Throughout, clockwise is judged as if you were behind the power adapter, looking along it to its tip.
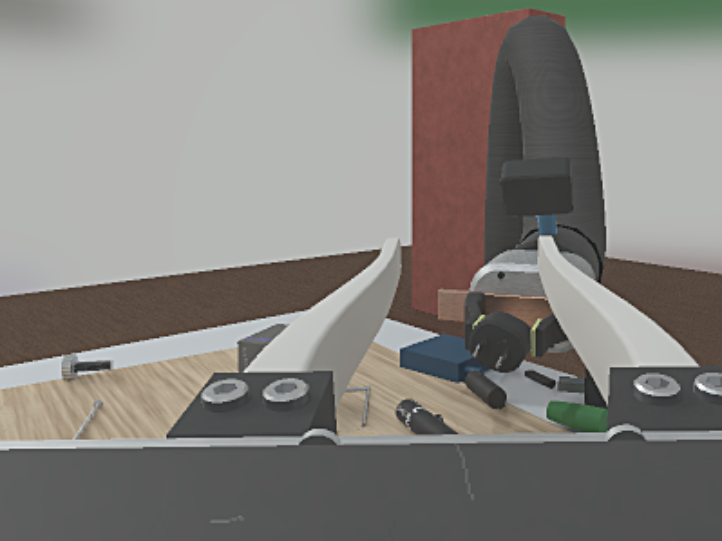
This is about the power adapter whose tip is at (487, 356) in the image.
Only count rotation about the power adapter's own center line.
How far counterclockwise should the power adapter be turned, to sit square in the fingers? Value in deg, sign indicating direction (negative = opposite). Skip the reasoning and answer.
-22
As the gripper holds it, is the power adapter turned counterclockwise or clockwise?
counterclockwise
